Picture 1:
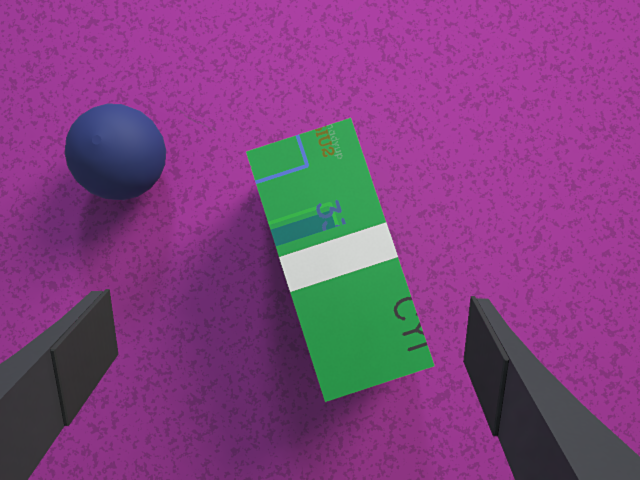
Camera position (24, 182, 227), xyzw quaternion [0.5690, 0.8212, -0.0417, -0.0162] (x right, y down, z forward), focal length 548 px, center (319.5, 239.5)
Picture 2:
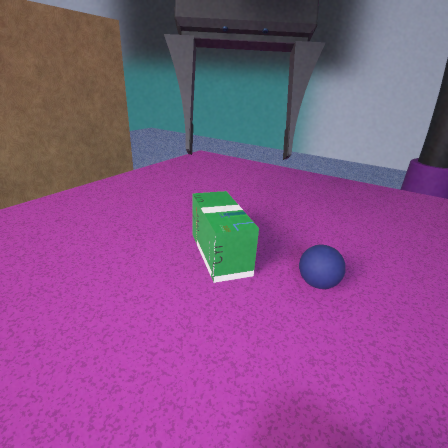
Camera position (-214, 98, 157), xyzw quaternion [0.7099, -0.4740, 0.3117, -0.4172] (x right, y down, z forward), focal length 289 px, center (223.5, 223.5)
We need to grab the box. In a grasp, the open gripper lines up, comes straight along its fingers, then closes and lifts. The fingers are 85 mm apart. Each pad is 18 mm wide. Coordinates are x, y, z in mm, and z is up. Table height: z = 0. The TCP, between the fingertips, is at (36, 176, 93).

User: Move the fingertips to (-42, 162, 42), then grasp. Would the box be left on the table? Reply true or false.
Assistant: true

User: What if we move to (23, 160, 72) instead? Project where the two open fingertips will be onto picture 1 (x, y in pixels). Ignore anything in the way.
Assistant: (109, 255) and (409, 260)

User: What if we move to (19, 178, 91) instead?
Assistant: (148, 261) and (492, 267)

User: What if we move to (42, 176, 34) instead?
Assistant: (174, 329) and (418, 334)

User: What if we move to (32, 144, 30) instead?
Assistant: (105, 269) and (341, 273)

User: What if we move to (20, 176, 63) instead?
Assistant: (173, 267) and (458, 272)

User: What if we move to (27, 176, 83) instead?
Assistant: (142, 288) and (468, 294)

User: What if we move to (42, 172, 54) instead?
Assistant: (145, 329) and (417, 334)
